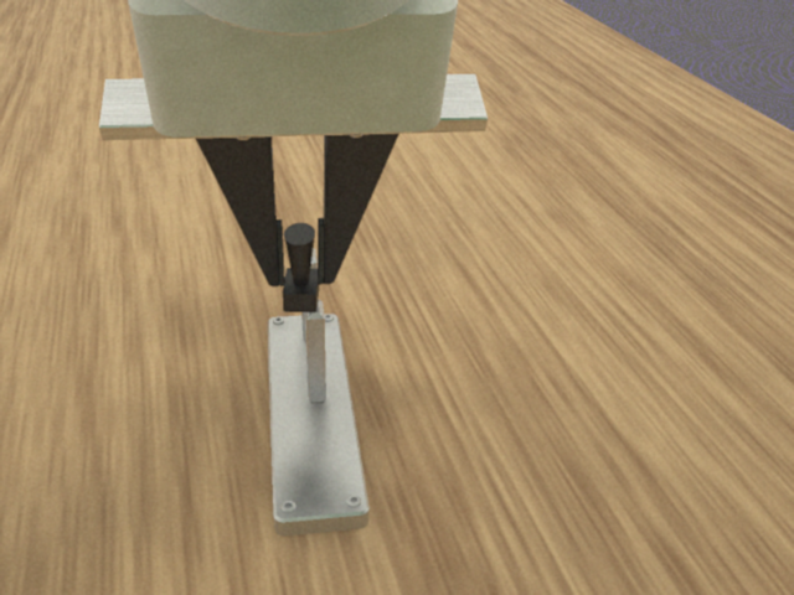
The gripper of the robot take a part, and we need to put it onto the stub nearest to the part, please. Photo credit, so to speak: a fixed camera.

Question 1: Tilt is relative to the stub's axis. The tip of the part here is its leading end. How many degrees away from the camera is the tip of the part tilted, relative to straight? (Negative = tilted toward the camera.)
3°
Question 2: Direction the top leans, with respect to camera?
Toward the camera.
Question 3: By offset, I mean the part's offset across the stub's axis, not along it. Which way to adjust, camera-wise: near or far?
Near.
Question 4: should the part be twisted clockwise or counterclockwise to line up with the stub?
counterclockwise
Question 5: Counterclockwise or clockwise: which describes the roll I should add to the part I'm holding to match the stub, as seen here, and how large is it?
Counterclockwise, 8°.
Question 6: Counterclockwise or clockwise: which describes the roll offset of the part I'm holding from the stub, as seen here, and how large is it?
Clockwise, 8°.
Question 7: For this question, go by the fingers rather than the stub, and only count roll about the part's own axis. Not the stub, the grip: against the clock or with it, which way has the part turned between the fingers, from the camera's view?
with
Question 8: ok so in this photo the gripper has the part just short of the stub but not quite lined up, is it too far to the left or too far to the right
too far to the left
